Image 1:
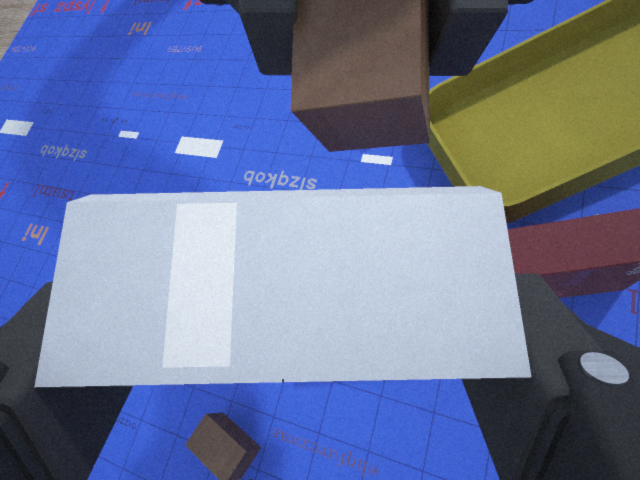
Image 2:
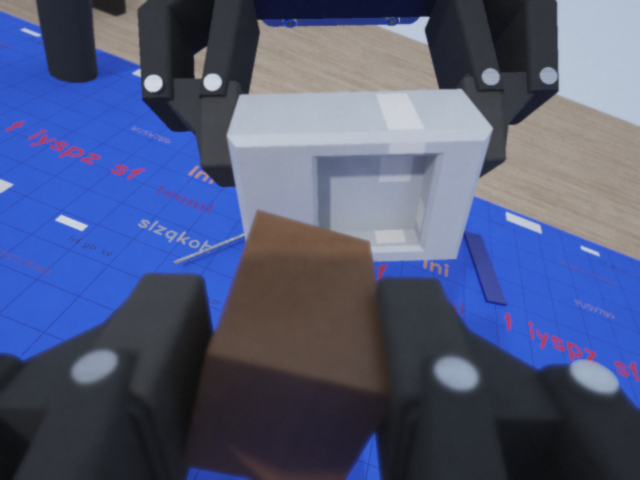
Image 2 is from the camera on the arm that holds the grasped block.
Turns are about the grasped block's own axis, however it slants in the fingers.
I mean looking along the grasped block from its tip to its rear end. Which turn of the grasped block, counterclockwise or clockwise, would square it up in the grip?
Clockwise
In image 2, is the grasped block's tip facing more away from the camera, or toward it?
Away
